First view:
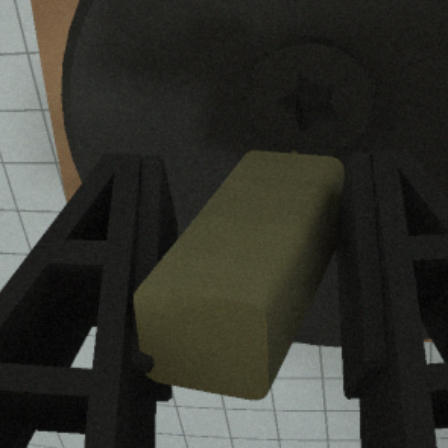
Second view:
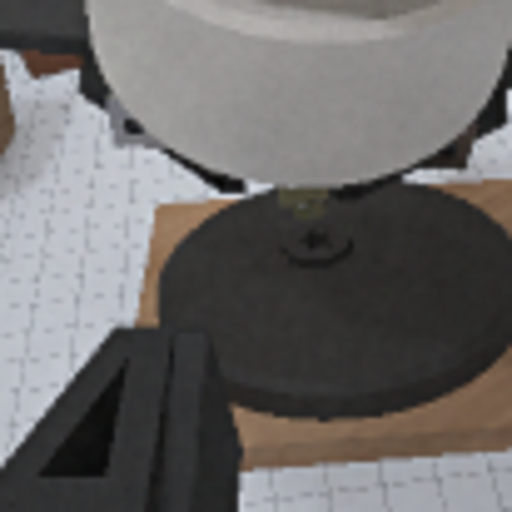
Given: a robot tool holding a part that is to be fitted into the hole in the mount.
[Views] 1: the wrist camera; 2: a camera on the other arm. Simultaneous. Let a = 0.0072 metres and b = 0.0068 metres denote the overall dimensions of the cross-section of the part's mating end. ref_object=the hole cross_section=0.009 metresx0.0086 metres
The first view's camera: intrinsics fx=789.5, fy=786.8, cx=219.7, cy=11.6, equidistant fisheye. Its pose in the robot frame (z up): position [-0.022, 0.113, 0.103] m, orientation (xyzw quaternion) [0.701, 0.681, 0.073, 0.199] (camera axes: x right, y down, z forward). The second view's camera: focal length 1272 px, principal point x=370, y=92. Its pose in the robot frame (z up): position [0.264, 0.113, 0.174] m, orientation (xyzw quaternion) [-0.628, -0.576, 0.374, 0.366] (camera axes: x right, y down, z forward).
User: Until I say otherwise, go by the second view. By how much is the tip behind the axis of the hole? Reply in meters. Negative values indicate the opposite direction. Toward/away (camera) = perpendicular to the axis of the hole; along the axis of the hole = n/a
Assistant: -0.005
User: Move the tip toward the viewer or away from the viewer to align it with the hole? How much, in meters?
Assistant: 0.005 m away
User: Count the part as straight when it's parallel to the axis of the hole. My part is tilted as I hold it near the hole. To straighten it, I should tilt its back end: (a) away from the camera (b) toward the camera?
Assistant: b
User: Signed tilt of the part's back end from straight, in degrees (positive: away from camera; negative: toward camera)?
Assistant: +9°
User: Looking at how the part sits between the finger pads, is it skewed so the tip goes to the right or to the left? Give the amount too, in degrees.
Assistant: Can't tell exactly from this view: probably between 10° right and 55° right. I'd look again from closer, or from another side.
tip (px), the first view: x=304, y=177
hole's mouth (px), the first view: x=311, y=103
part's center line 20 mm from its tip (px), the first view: x=252, y=262
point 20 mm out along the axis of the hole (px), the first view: x=297, y=196
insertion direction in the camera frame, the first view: [0.17, -0.38, 0.91]
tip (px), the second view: x=312, y=214
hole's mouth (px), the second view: x=315, y=239
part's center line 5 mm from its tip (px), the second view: x=306, y=193
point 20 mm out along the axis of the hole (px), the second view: x=309, y=161
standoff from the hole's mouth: 0.010 m
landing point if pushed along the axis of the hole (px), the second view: x=315, y=251
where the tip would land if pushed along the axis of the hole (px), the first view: x=310, y=135
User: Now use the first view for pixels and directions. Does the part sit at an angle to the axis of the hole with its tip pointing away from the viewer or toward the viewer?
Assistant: away
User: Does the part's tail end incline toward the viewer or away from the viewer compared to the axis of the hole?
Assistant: toward
